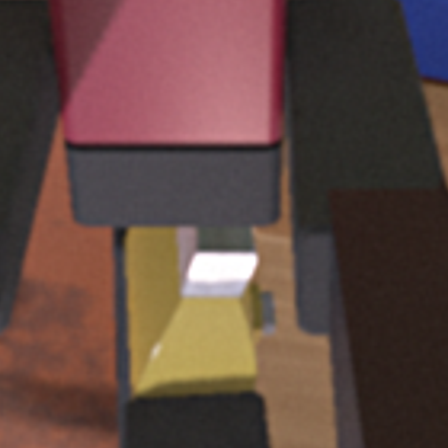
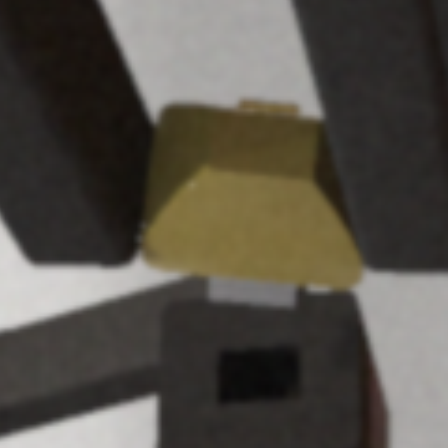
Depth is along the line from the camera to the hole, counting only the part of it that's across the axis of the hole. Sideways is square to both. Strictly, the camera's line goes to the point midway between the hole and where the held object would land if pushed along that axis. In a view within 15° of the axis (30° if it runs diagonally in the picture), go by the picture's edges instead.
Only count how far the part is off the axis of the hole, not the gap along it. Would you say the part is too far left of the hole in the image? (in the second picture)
No
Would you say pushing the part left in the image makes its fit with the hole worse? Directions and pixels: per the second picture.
No
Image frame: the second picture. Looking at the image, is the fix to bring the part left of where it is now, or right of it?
The fix is to bring it left.
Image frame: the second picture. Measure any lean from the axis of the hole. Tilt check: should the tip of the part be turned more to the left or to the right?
right
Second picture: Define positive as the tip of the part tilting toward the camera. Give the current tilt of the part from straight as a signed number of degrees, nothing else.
-13.6
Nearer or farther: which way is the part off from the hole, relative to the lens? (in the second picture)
Farther
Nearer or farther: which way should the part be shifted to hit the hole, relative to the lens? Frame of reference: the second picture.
Nearer
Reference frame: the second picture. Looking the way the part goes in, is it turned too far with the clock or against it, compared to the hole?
With it
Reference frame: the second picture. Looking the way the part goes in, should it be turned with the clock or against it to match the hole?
Against it
